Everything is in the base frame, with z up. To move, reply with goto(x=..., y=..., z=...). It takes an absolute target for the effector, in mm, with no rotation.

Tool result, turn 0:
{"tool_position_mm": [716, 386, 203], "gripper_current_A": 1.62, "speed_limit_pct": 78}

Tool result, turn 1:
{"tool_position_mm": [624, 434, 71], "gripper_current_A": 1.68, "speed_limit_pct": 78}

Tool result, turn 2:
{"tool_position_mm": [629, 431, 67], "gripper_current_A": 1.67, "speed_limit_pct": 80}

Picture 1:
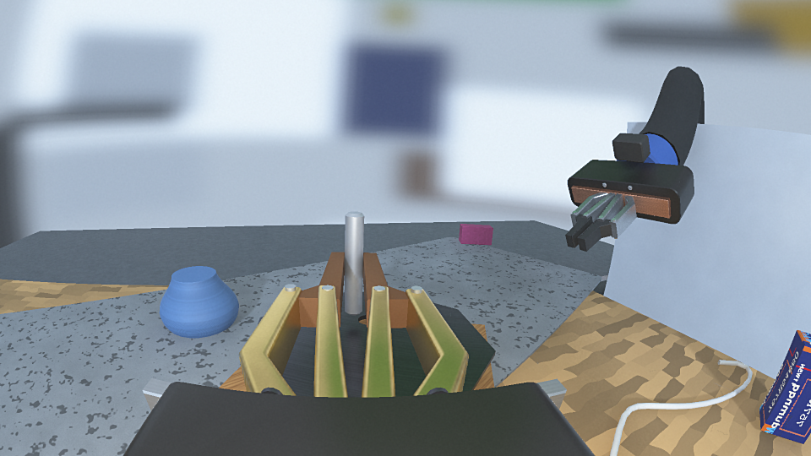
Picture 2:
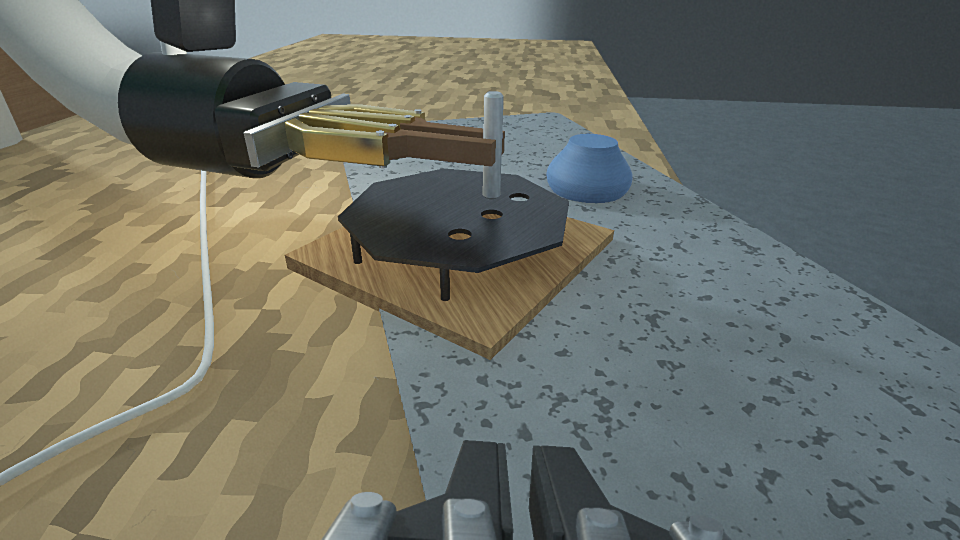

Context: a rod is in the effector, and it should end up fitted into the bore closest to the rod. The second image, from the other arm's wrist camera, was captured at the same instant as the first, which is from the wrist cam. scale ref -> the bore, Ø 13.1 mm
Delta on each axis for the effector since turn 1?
[5, -3, -4]
